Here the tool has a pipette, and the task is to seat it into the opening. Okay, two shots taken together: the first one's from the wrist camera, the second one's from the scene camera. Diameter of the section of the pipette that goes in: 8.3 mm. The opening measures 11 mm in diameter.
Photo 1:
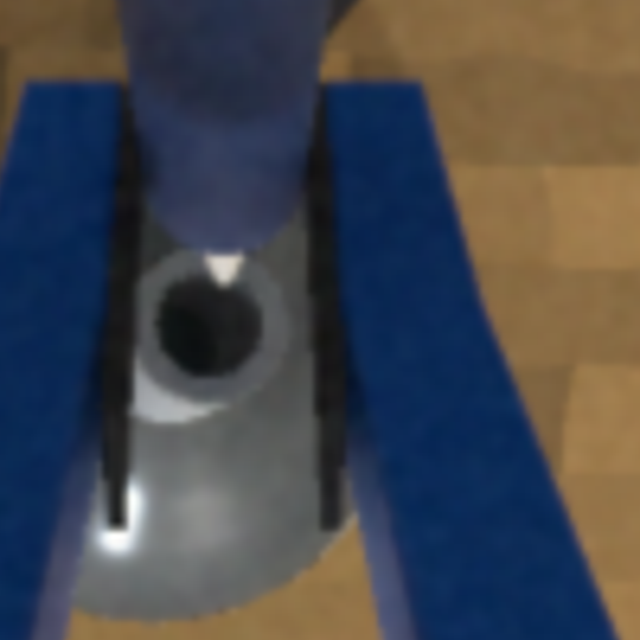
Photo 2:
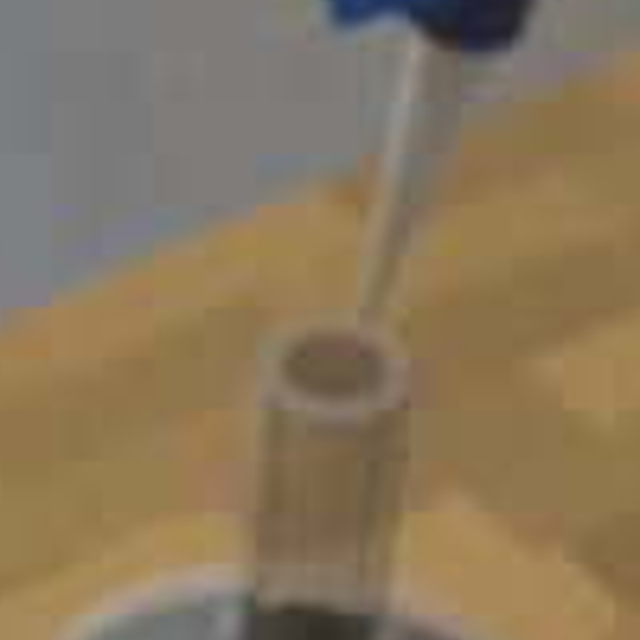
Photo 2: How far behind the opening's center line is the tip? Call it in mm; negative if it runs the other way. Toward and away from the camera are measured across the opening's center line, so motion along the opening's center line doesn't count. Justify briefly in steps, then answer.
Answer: Tip at (363,324), opening at (335,366)
Gap along the axis ≈ 8.8 mm
Pushed straight in, it lands at (355,388)
Its miss has a component of 20.0 px toward the viewer
Scale that way ≈ 6.49 px/mm
Offset = 20.0 / 6.49 = 3.1 mm
So: -3.1

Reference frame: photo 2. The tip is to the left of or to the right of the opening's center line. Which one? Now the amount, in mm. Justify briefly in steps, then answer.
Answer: Tip at (363,324), opening at (335,366)
Gap along the axis ≈ 8.8 mm
Pushed straight in, it lands at (355,388)
Its miss has a component of 22.8 px to the right
Scale that way ≈ 9.68 px/mm
Offset = 22.8 / 9.68 = 2.4 mm
So: right, 2.4 mm

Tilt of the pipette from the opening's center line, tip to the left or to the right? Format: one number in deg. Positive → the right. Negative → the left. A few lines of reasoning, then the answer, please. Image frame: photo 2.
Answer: Tip at (363,324)
30 mm back along its center line: (435,95)
If it were straight, that would be at (390,91)
The difference has a component of 45.3 px to the right
At about 10.27 px/mm, that's 45.3 / 10.27 = 4.4 mm
Its rear end leans asin(4.4 / 30) = 8° that way, so its tip points to the left
So: -8

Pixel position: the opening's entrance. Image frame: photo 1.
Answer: (209,323)

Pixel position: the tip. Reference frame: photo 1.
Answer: (223,275)

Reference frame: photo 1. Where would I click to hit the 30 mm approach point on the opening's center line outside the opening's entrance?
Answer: (249,293)

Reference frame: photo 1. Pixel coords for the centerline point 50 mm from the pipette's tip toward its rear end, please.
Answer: (223,147)

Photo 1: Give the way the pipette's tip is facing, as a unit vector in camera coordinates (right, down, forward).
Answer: [0.00, 0.28, 0.96]

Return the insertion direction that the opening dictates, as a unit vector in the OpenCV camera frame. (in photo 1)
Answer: [-0.12, 0.19, 0.97]

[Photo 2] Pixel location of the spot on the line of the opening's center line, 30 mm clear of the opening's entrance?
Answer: (360,139)

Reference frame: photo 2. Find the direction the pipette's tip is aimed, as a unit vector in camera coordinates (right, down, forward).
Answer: [-0.22, 0.65, 0.73]

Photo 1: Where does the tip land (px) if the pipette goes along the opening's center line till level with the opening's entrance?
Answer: (212,285)
